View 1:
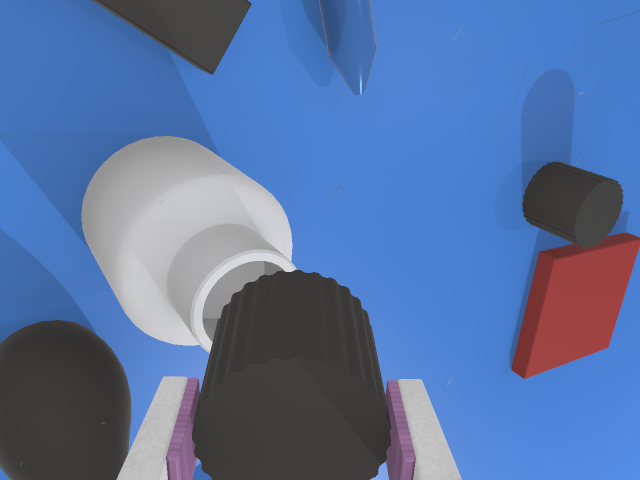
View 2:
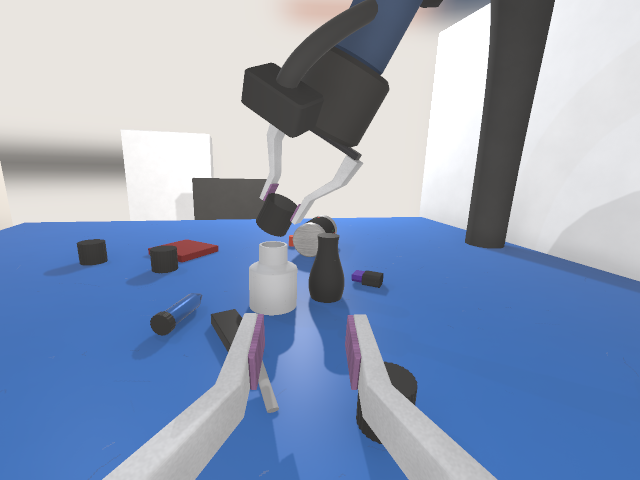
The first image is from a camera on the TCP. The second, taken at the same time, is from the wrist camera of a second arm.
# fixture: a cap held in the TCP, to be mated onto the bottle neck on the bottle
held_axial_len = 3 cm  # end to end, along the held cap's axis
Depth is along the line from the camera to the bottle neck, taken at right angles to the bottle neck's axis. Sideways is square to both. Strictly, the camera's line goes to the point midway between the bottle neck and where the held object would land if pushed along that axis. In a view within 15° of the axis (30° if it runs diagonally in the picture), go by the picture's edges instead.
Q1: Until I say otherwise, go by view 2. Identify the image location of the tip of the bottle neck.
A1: (273, 244)
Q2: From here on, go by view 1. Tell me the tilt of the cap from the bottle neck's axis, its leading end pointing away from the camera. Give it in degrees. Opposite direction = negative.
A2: 18
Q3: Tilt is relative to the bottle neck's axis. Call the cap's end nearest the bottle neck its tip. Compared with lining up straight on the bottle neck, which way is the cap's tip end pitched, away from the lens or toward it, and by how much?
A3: Away from the lens, 18°
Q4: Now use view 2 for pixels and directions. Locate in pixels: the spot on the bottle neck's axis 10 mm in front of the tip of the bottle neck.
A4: (273, 235)
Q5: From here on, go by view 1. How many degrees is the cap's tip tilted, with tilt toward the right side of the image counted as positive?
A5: 23°
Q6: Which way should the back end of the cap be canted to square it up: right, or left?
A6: It should be canted right.
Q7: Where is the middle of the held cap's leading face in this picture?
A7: (294, 339)
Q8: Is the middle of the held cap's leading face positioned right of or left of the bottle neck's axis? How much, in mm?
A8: right, 2.2 mm
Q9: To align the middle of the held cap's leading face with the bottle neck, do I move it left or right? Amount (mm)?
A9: left, 2.2 mm
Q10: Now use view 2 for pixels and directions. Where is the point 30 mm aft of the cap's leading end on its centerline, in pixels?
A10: (283, 202)
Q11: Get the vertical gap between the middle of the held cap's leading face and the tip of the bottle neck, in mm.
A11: 18.8 mm
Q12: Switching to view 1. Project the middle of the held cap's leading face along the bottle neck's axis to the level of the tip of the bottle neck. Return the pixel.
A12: (257, 300)
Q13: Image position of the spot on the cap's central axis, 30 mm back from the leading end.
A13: (292, 438)
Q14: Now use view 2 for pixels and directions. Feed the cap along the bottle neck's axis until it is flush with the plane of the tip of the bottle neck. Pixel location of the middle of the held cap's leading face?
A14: (271, 244)
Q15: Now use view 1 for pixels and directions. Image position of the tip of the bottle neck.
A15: (250, 306)
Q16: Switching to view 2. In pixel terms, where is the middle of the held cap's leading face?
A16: (271, 226)
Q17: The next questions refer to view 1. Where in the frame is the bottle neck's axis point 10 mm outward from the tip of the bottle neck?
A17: (268, 327)
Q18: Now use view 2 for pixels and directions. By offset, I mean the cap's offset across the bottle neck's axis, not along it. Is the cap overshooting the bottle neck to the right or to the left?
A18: left
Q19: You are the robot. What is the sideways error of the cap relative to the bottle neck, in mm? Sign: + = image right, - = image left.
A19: -2.2 mm
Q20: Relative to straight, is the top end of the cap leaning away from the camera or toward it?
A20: It leans 17 degrees toward the camera.
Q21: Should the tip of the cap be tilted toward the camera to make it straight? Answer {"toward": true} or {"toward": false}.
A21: {"toward": true}
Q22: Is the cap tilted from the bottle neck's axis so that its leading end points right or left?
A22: left
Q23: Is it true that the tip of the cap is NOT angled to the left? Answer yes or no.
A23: no
